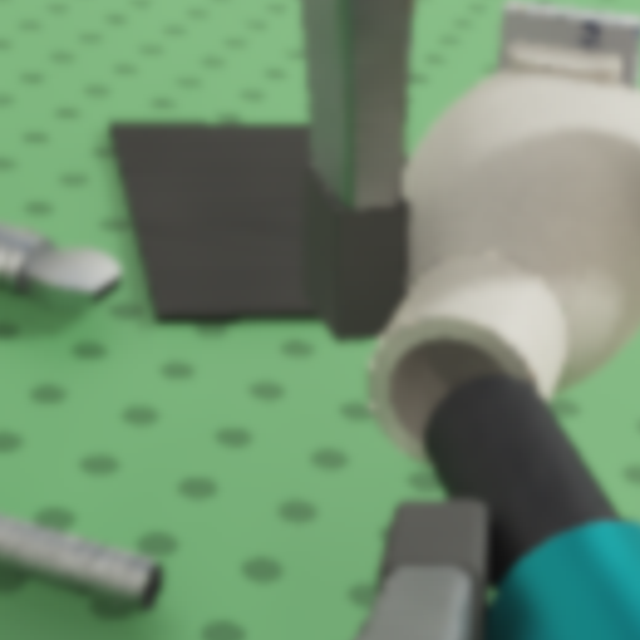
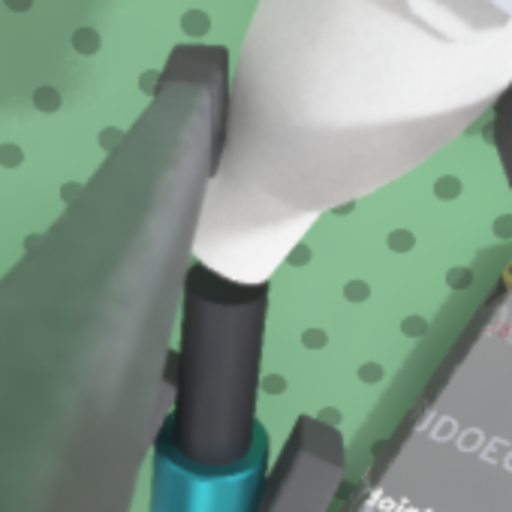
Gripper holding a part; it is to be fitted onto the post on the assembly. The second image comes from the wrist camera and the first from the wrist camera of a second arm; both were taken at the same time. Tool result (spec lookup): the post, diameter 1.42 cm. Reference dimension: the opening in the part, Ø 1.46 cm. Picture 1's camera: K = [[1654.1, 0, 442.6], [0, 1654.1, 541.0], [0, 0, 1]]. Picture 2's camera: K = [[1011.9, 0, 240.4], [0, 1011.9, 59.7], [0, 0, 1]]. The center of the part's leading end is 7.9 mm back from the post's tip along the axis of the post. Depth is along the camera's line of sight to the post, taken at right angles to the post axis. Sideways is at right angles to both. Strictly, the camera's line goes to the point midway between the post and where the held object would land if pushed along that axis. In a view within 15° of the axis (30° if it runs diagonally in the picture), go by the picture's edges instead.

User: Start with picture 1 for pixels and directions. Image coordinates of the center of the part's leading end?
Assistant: (452, 398)

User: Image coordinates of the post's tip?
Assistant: (487, 433)

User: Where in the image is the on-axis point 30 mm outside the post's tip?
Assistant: (415, 307)

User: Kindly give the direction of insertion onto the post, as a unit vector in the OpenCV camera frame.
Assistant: [0.27, 0.55, -0.79]

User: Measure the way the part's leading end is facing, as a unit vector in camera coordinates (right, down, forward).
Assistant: [-0.24, 0.54, -0.81]

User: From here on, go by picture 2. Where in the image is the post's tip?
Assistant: (227, 280)

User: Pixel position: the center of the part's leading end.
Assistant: (220, 238)

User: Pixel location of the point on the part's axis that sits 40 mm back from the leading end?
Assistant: (367, 52)

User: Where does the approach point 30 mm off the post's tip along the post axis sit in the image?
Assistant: (242, 116)

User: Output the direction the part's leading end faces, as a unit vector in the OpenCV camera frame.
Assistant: [-0.56, 0.76, 0.34]

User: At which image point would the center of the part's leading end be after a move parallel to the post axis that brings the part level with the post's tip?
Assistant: (217, 279)

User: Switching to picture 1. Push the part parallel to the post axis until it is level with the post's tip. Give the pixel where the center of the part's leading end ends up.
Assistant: (472, 434)

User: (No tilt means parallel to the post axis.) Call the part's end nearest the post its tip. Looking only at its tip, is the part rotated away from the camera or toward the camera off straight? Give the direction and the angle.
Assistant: Toward the camera, 15°

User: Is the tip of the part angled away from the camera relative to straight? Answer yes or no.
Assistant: no

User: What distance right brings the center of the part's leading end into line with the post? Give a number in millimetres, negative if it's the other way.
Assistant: 1.4

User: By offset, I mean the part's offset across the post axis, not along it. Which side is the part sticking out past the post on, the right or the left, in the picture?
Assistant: left

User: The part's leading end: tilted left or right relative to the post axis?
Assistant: left

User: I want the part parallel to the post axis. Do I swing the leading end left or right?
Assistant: right
